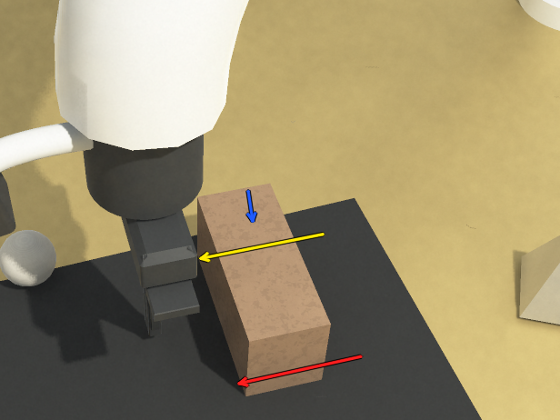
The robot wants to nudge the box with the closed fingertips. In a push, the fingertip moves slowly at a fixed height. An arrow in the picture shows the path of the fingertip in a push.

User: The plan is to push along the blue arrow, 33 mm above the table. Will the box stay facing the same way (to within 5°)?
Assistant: Yes
